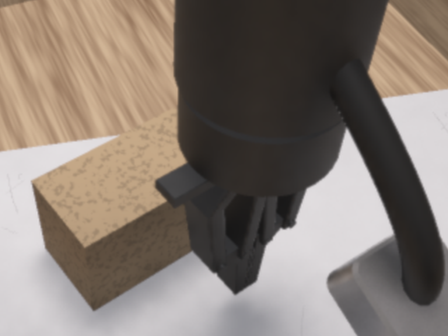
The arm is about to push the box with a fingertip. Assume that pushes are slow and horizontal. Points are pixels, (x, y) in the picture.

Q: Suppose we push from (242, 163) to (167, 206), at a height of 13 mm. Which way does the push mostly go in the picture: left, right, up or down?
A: left

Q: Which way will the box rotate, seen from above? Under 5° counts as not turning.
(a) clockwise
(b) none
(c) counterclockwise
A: b
